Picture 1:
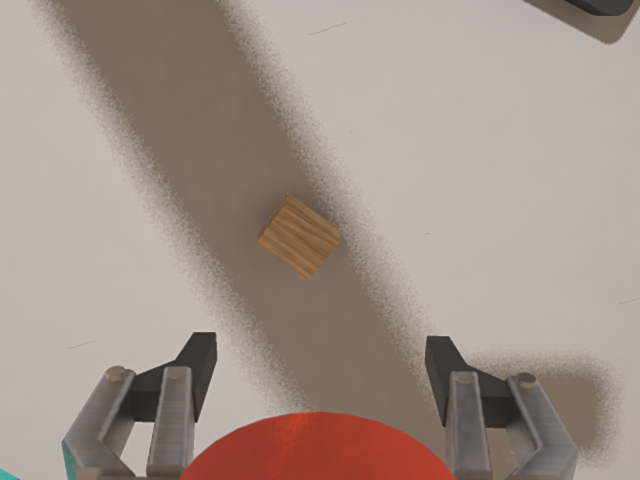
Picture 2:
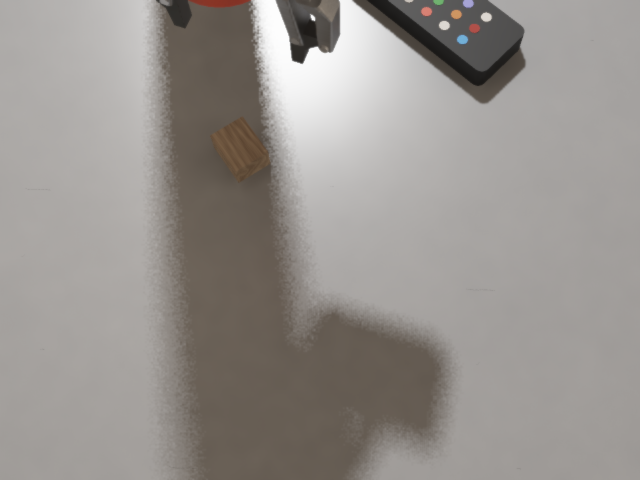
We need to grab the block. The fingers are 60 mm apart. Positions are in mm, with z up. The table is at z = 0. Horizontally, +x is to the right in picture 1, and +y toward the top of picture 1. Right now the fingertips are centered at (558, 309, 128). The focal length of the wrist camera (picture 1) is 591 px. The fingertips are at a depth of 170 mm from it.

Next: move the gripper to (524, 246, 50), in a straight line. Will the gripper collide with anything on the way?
No.

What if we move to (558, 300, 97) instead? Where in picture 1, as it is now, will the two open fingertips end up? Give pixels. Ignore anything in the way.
(233, 321) and (409, 324)

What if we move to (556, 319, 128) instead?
(206, 314) and (419, 318)
